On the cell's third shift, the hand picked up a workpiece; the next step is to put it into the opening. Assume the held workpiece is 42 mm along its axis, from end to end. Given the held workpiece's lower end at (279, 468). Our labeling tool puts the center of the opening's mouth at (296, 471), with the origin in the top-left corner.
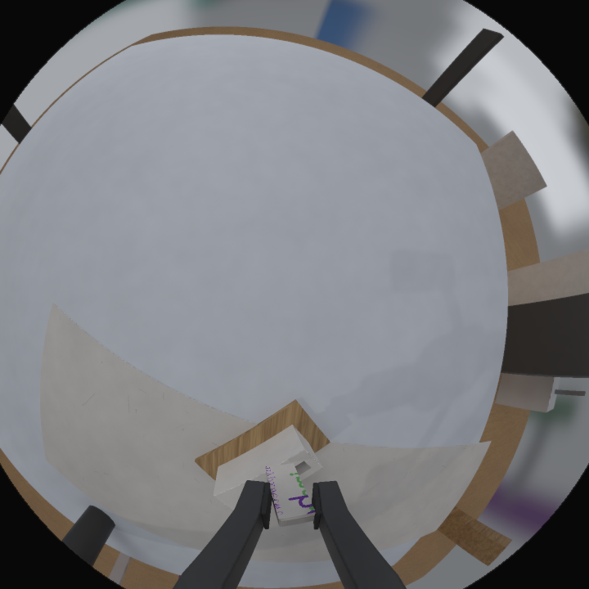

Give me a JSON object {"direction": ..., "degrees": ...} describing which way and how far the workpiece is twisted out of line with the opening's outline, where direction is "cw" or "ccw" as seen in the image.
{"direction": "cw", "degrees": 33}
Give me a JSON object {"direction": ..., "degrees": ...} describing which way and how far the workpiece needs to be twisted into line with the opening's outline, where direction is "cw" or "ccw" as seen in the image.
{"direction": "ccw", "degrees": 33}
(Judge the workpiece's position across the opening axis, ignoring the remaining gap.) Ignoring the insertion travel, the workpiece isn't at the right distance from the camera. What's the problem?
It's too close to the camera.
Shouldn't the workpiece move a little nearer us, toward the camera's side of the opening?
No
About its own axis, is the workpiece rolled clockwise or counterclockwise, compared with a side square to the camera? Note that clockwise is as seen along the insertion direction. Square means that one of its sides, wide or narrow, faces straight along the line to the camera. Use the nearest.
Clockwise
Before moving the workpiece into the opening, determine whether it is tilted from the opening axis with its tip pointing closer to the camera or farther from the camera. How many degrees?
4° closer
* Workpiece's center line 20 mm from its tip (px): (286, 490)
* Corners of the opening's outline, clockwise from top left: (281, 474), (304, 460), (311, 467), (289, 480)
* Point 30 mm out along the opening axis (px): (308, 500)
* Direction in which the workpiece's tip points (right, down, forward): [-0.25, 0.07, 0.97]
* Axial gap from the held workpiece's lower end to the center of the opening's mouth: 11.7 mm
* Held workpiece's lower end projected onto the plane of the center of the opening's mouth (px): (276, 457)
